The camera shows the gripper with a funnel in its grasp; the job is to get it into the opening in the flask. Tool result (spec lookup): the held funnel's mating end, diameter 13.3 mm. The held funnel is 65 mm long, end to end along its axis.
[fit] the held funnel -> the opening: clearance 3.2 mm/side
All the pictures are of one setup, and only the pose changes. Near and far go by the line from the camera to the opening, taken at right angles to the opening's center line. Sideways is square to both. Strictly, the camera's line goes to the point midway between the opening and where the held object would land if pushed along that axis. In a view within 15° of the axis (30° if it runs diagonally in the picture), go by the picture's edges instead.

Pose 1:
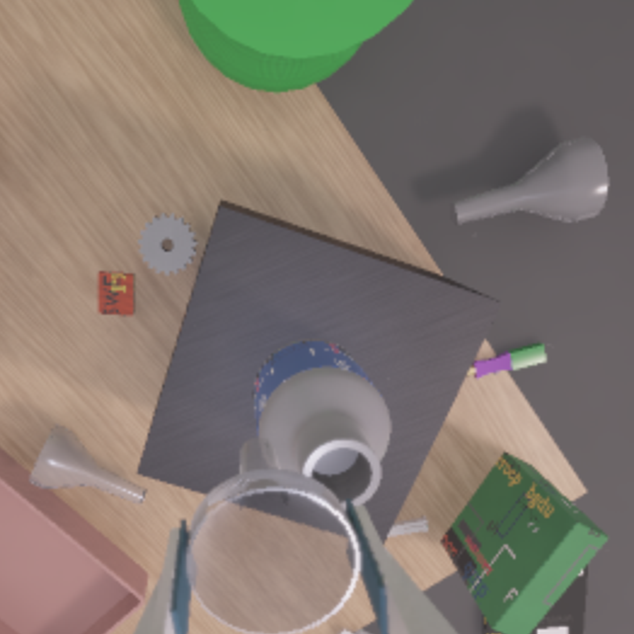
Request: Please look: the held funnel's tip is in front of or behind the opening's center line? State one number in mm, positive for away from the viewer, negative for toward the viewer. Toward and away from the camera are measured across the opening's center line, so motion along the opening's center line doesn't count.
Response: -18.4
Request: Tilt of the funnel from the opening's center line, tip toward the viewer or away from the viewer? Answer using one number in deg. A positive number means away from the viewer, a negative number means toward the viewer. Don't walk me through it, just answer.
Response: 0.0
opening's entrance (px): (341, 475)
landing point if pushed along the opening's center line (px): (256, 444)

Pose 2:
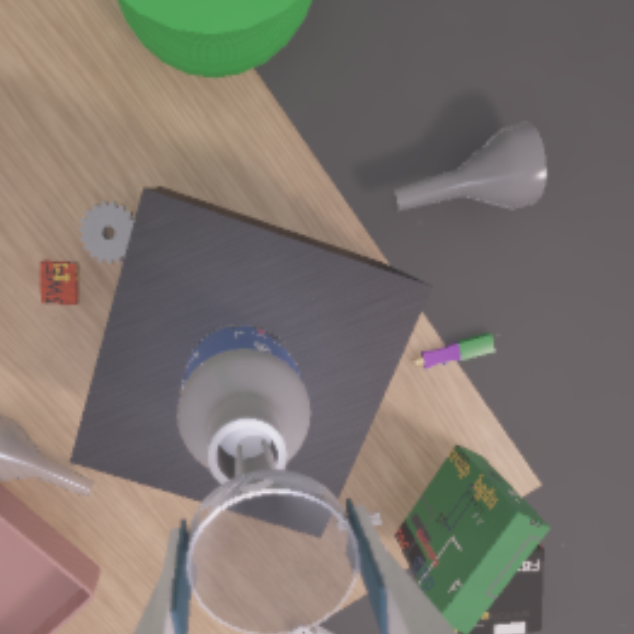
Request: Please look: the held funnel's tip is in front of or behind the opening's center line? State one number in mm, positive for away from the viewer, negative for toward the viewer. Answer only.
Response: -3.5
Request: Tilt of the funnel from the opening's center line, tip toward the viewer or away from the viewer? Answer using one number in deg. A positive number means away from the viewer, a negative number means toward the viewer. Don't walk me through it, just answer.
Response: -1.6
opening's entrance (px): (247, 456)
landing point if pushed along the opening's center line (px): (252, 445)

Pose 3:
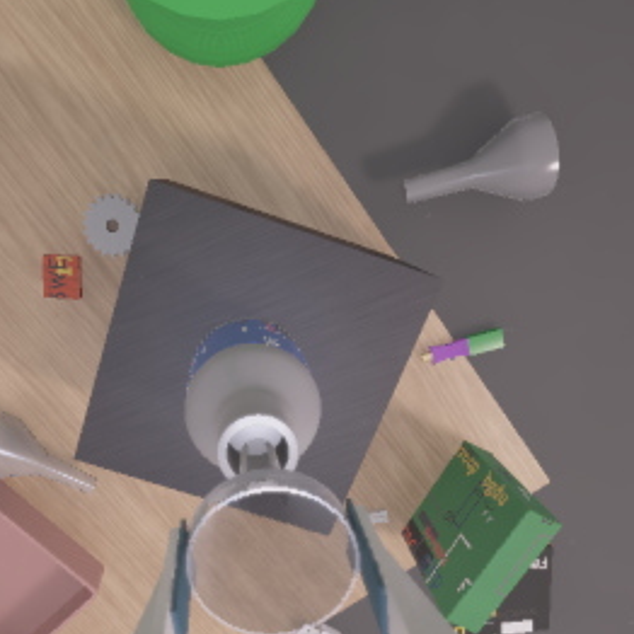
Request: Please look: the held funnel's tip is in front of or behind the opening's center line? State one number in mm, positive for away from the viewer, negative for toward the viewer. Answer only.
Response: 0.0
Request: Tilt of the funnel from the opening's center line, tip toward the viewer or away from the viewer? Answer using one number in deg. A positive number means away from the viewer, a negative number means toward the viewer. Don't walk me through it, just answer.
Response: 0.0
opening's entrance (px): (257, 453)
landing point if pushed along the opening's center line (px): (257, 453)

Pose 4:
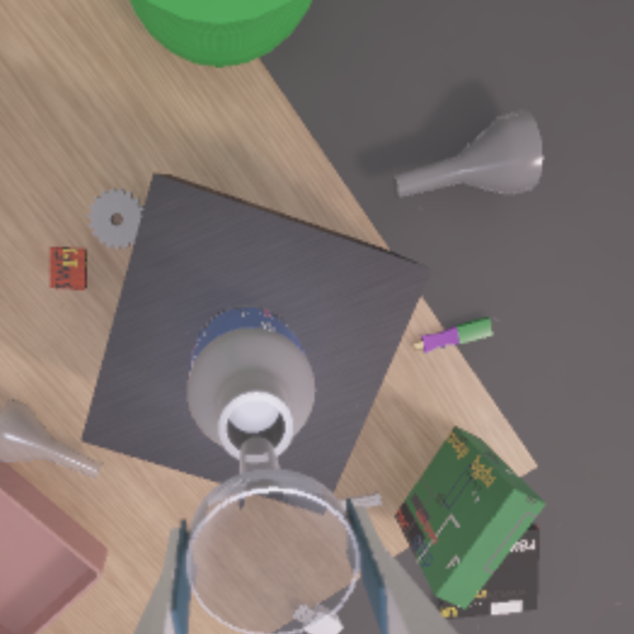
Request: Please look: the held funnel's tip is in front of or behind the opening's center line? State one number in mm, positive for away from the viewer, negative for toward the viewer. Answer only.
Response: 1.5
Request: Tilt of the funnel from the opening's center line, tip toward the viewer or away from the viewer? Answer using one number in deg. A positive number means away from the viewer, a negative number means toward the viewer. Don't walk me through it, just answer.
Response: -0.2
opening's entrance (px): (255, 428)
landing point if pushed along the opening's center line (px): (254, 432)

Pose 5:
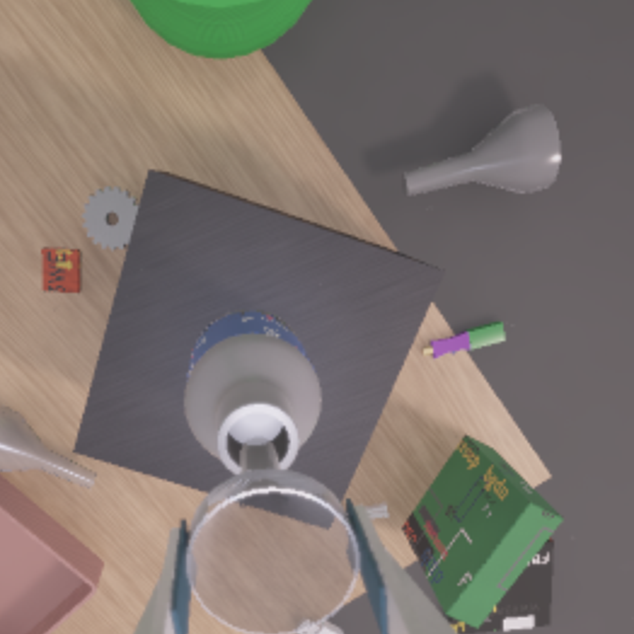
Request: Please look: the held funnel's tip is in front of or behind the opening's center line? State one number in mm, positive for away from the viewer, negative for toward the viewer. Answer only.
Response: 3.2
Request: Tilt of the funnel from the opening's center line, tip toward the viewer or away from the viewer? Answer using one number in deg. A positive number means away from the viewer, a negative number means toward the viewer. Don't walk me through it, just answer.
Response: -0.4
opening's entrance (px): (257, 442)
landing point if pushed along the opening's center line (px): (258, 452)

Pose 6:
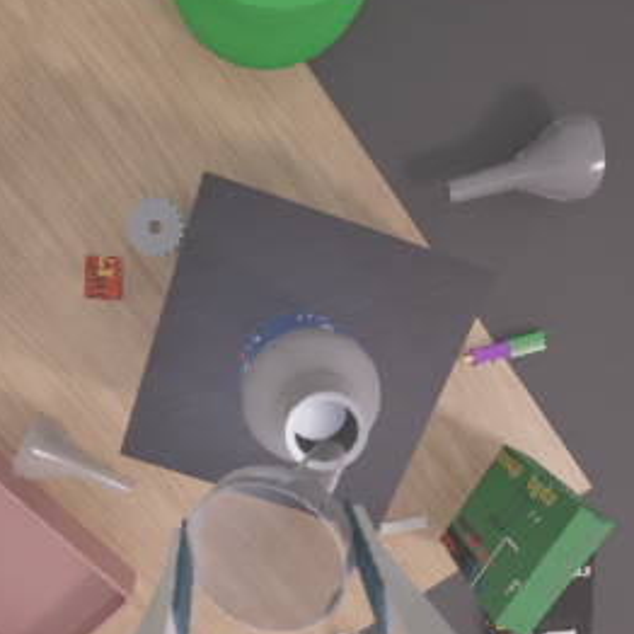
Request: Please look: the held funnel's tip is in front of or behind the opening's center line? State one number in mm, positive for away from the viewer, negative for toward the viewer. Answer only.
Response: 6.0
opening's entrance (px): (326, 432)
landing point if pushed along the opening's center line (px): (327, 451)

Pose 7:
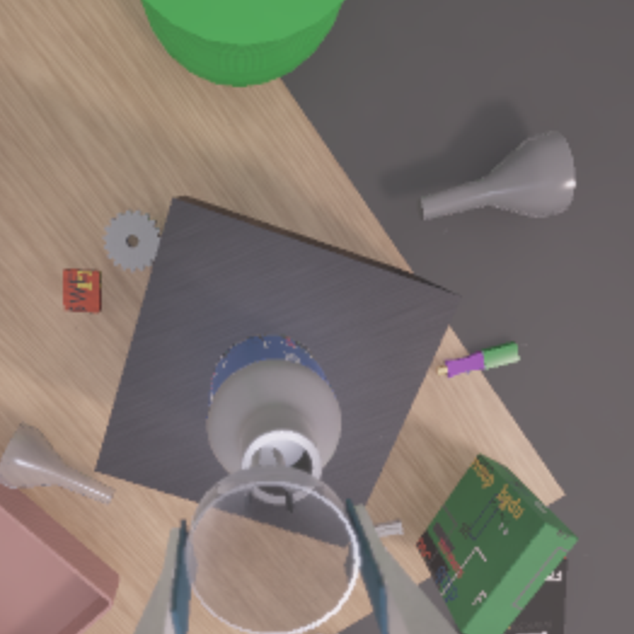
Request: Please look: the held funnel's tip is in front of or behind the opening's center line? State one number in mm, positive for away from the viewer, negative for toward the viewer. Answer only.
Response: -3.8
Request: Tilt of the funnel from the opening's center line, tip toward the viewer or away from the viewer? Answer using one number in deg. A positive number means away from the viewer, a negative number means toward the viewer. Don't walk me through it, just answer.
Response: 3.1
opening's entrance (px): (281, 468)
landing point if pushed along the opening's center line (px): (267, 459)

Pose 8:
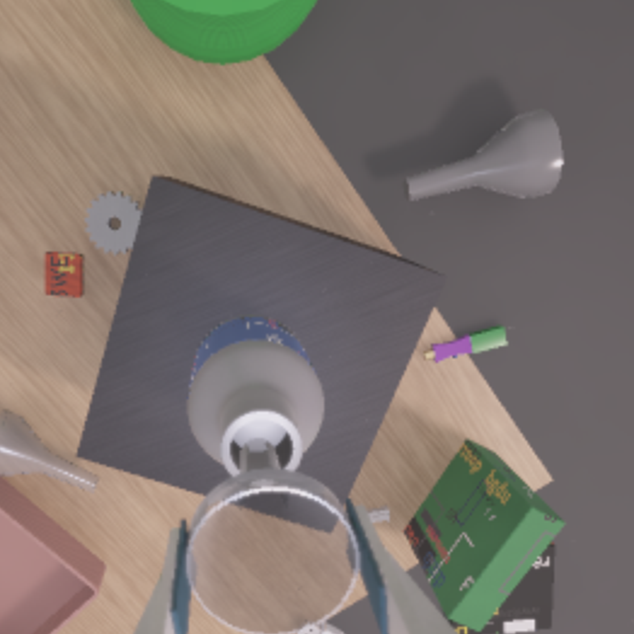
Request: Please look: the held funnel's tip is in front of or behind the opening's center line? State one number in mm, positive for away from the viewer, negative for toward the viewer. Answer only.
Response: 1.2
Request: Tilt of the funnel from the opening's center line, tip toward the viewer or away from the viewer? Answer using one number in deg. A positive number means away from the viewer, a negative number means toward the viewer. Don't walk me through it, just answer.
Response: 0.1
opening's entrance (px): (261, 449)
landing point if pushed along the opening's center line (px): (257, 453)
